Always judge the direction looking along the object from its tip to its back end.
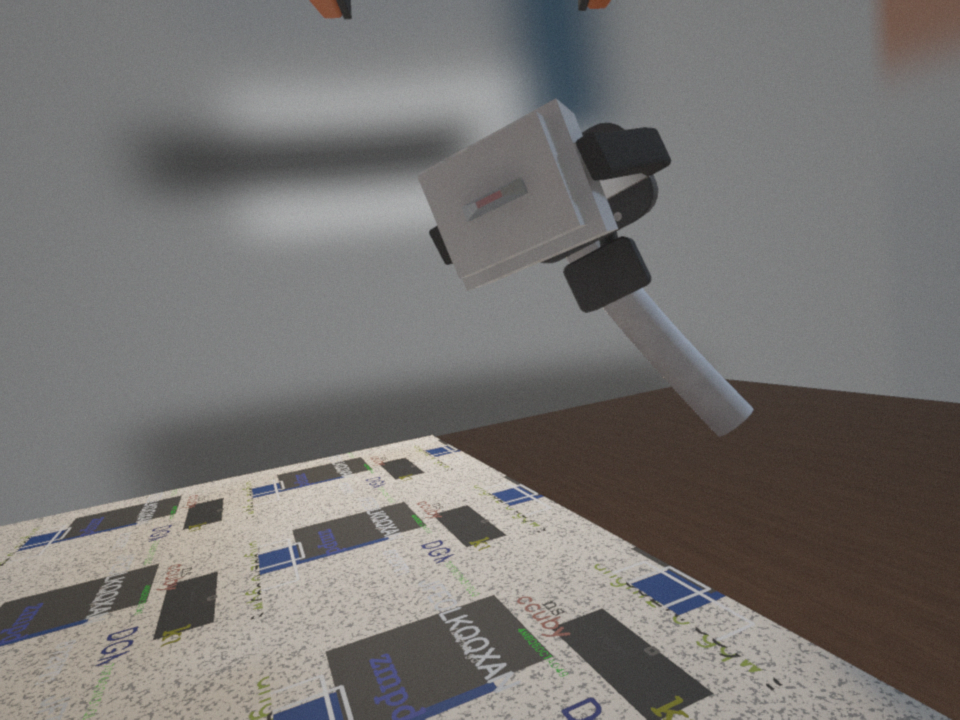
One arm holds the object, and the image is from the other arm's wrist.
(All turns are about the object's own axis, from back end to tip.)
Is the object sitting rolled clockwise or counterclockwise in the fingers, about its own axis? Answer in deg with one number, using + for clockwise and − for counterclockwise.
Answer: 5
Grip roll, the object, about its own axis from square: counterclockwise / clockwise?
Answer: clockwise
